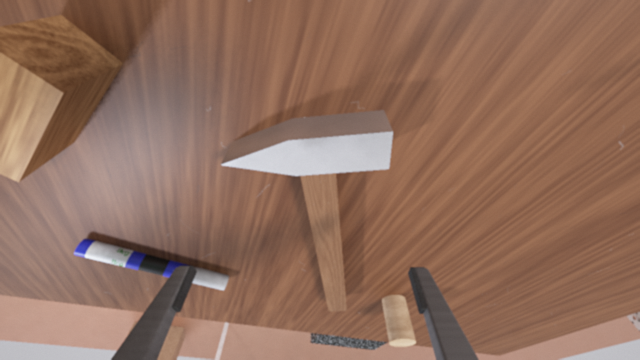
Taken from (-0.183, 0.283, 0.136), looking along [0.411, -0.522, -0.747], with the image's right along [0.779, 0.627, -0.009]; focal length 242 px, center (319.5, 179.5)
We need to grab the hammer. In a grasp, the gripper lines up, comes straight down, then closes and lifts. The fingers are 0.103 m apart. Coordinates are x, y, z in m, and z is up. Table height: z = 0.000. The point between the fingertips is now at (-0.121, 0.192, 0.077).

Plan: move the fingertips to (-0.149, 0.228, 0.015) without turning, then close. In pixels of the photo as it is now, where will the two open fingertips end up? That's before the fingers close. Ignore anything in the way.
(214, 121) and (400, 121)

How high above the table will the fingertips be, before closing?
0.015 m

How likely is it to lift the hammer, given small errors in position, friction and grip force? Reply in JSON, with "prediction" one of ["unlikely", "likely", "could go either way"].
{"prediction": "unlikely"}
